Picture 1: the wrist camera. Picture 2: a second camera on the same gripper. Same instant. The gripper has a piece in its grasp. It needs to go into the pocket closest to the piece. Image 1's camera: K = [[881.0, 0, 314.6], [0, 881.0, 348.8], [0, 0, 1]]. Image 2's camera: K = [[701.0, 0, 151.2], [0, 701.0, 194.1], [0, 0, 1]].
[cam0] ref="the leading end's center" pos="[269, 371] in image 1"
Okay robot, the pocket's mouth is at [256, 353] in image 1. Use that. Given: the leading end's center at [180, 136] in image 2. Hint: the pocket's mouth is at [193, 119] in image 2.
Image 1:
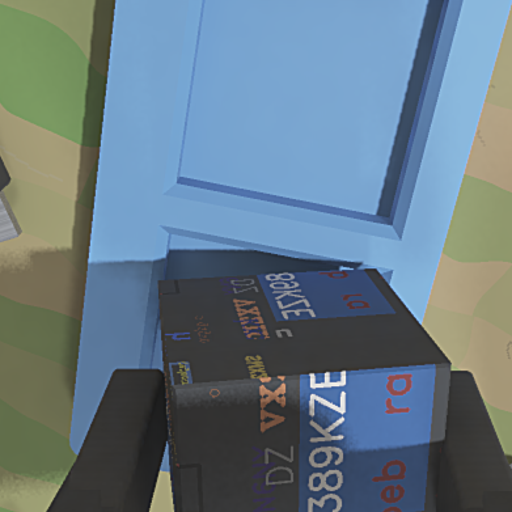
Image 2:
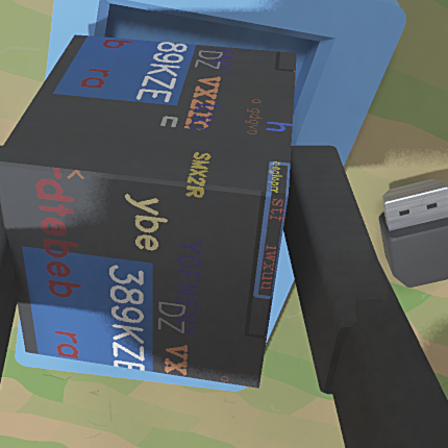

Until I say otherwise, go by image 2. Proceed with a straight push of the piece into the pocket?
No. Swing the piece's rear end 11 degrees to the right, pivoting on its leading end. Roll it 11 degrees clockwise, as seen from its rear end. Move the piece 2.8 mm to the right and 0.7 mm away from the viewer. Then push it straight in.
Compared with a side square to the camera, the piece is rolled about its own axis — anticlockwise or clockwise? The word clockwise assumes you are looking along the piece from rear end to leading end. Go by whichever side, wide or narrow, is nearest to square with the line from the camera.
Anticlockwise
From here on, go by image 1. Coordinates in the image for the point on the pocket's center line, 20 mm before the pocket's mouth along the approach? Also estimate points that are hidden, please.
[251, 401]
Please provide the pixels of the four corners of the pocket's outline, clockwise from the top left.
[167, 236], [380, 277], [335, 456], [140, 424]
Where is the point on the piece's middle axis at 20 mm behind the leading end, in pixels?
[288, 422]
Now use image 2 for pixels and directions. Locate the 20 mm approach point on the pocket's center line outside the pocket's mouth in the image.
[198, 176]
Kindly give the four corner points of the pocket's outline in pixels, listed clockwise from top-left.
[109, 7], [321, 45], [261, 210], [81, 183]
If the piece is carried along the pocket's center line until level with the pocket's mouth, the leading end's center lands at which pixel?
[179, 117]
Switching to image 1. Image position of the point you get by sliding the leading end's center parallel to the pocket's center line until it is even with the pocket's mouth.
[270, 355]
